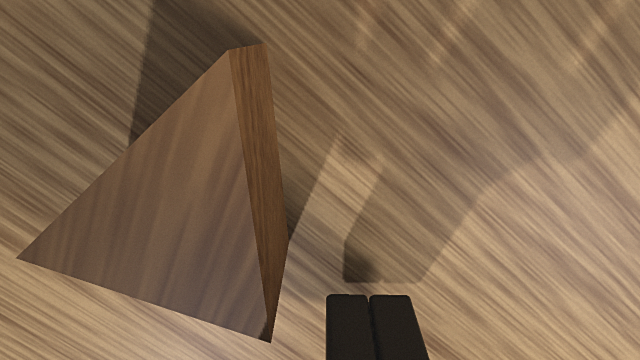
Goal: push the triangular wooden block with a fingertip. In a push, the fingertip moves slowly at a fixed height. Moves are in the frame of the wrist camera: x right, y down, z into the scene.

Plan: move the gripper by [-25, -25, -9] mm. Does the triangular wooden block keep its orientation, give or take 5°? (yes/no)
no

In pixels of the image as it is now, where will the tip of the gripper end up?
[253, 213]

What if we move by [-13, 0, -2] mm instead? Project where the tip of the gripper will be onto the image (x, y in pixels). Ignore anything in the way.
[312, 319]
